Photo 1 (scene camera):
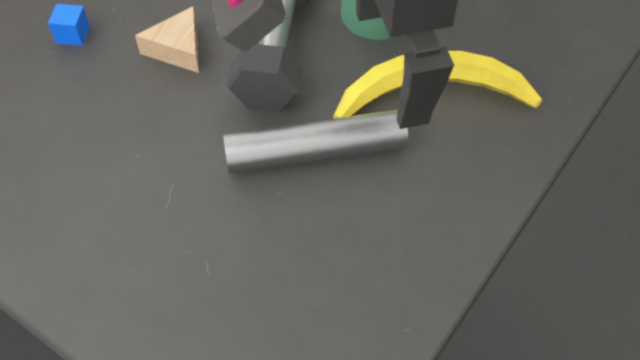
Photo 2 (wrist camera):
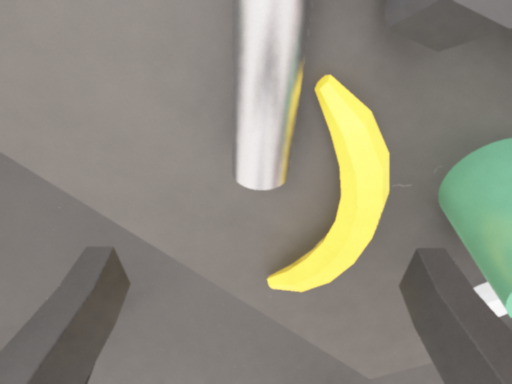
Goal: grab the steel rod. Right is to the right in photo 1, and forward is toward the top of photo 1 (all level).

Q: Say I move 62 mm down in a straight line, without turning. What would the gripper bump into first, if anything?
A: Nothing
